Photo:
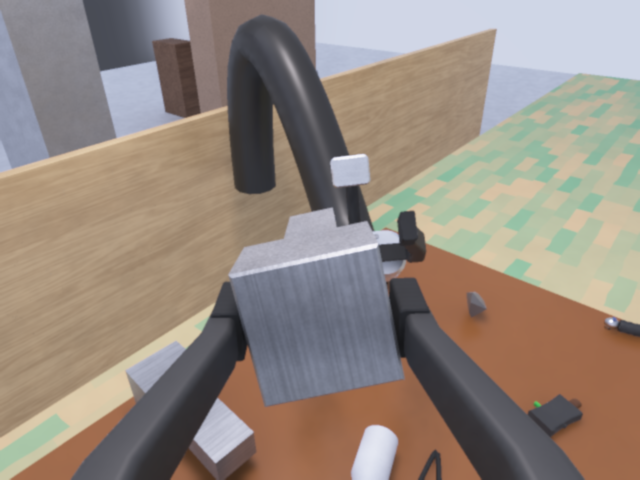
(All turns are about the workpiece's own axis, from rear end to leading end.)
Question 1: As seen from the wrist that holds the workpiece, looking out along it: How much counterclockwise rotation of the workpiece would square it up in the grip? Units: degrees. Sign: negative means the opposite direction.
-11.1
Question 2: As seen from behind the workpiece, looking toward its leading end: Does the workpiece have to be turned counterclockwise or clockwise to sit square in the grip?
clockwise
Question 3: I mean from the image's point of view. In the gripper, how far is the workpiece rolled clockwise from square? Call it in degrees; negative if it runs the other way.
-11.1
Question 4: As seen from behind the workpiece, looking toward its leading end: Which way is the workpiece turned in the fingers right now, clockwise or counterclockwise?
counterclockwise
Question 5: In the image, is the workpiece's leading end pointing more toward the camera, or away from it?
away
